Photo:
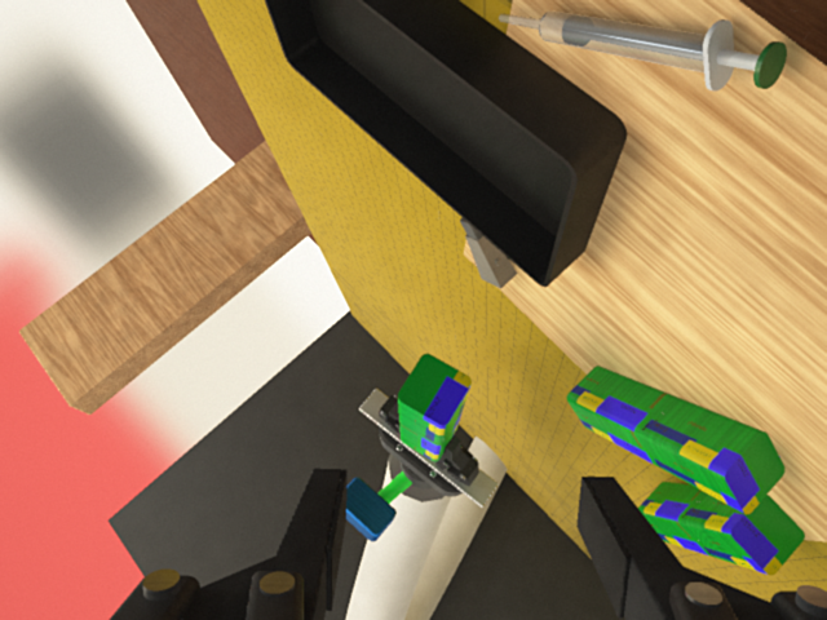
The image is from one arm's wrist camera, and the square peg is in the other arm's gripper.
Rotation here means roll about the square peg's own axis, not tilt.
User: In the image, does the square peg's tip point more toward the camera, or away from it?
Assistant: toward
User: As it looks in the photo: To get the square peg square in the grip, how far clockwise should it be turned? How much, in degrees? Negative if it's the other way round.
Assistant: 7.4
